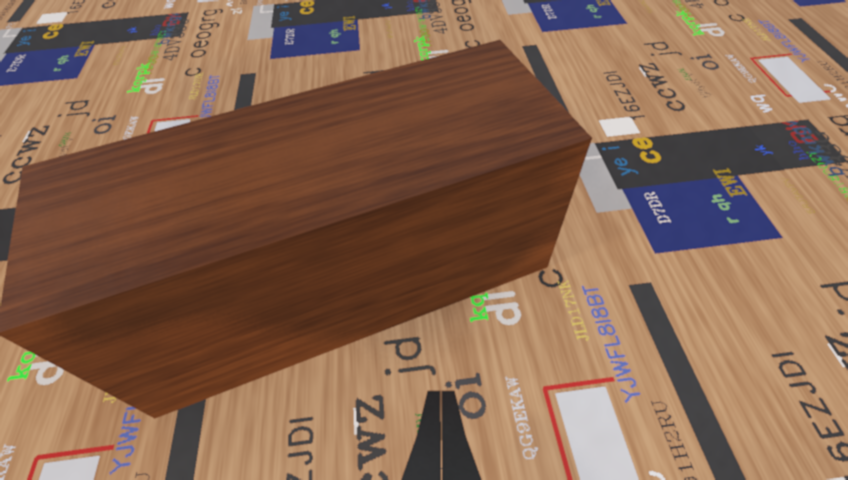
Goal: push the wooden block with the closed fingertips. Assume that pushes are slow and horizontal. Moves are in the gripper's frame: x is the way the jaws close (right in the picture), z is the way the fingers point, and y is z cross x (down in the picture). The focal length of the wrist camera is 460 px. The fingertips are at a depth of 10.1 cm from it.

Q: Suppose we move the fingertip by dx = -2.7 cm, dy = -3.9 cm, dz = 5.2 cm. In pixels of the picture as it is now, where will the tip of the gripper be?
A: (350, 196)

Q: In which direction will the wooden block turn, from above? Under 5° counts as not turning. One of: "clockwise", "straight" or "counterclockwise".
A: counterclockwise

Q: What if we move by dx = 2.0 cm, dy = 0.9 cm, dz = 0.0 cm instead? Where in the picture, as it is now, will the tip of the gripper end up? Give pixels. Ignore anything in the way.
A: (532, 451)
